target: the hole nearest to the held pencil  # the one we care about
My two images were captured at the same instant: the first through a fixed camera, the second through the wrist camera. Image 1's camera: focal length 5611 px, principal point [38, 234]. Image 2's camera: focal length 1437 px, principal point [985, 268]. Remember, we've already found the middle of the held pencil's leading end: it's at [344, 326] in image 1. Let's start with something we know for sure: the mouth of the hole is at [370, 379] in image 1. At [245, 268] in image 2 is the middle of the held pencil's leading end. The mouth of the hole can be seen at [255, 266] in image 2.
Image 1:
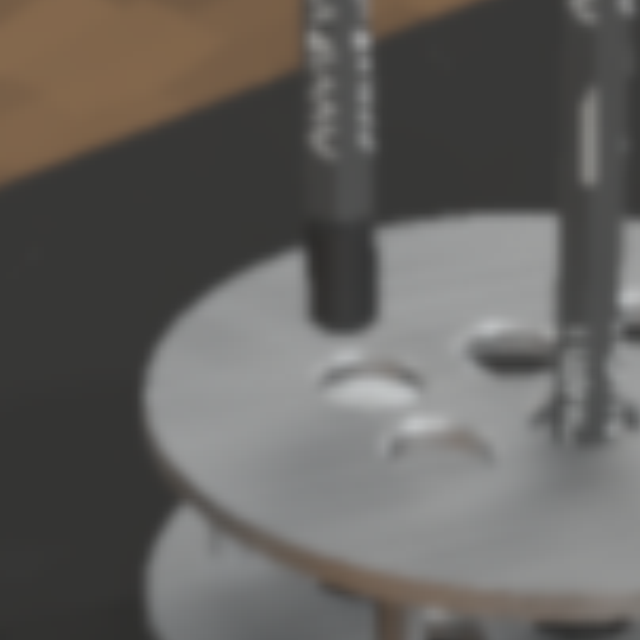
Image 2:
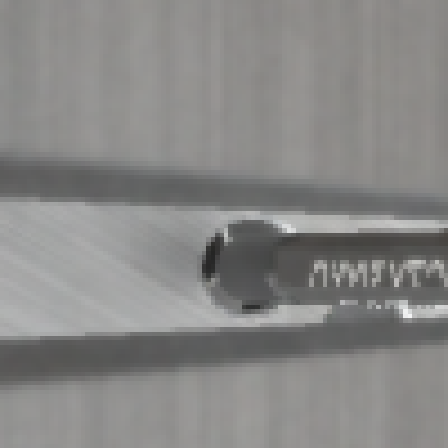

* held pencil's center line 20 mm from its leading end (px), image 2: [349, 268]
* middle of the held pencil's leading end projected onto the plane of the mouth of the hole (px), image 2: [216, 261]
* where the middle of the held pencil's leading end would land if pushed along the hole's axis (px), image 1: [343, 394]
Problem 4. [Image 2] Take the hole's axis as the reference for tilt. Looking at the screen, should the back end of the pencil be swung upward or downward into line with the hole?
downward
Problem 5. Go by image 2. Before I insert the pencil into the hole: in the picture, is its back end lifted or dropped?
Lifted
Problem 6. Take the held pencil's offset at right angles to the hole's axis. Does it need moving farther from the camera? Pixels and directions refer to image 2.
Yes.
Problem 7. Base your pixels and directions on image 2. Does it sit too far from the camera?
No.
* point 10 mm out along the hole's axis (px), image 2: [294, 276]
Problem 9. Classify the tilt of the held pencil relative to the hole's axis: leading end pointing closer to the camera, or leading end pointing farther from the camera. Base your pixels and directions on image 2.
closer
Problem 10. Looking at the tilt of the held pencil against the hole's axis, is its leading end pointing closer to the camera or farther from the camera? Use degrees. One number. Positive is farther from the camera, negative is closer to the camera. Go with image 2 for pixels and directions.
-4
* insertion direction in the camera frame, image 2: [-0.75, -0.10, 0.65]
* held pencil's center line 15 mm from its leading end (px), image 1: [339, 181]
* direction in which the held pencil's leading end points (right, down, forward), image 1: [0.05, 0.95, 0.32]
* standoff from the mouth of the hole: 7.5 mm
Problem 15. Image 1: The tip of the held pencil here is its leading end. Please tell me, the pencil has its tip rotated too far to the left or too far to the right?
Too far to the right.
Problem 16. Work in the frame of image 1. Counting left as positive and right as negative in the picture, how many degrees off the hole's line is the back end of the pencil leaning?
2°
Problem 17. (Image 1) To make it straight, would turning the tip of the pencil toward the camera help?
No
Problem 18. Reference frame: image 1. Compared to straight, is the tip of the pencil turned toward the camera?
Yes
